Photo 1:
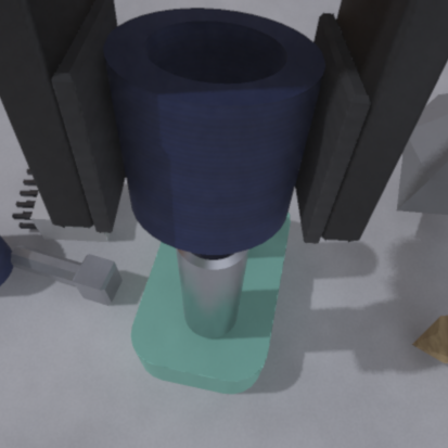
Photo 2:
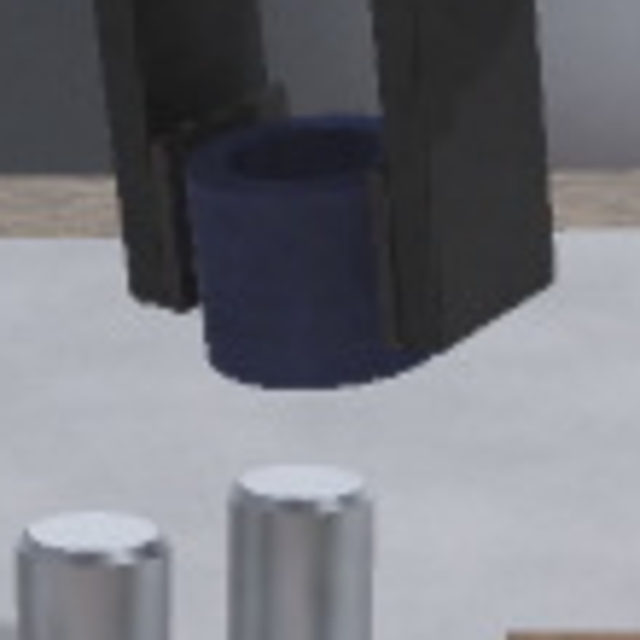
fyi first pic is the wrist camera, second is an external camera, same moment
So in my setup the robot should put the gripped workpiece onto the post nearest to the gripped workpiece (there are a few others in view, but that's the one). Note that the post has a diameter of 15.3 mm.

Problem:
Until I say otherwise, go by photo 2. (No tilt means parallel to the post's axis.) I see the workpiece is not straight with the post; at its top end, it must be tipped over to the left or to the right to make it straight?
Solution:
It must be tipped to the right.

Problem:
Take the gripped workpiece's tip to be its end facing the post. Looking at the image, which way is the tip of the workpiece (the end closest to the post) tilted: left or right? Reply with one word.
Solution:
right

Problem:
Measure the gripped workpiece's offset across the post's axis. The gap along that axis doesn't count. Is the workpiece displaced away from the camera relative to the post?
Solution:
Yes

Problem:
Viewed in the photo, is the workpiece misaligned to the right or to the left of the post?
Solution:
Right

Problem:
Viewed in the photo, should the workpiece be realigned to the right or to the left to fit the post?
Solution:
Left

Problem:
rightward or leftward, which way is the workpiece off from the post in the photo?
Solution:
rightward

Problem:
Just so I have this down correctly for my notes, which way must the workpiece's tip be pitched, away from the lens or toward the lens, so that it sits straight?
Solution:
Toward

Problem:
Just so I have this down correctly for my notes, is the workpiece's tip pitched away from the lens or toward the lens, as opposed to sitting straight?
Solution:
Away

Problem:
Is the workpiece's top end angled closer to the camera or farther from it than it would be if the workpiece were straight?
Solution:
It's angled closer to the camera.
